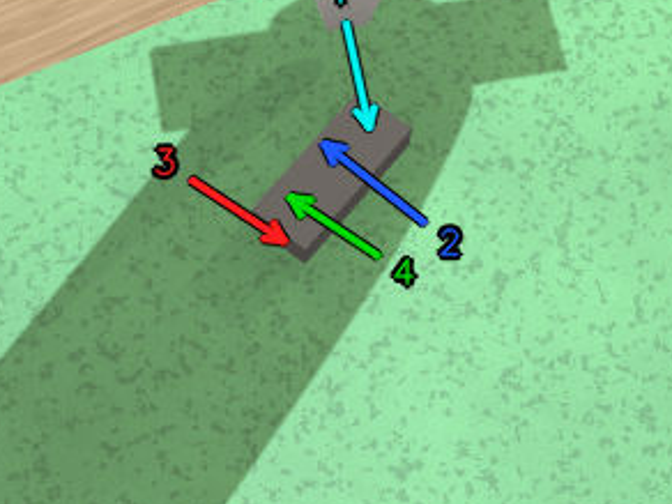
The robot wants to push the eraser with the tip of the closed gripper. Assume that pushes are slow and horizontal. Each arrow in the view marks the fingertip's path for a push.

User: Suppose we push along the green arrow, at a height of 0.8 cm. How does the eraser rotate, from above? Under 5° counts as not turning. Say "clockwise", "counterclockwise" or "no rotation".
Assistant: clockwise
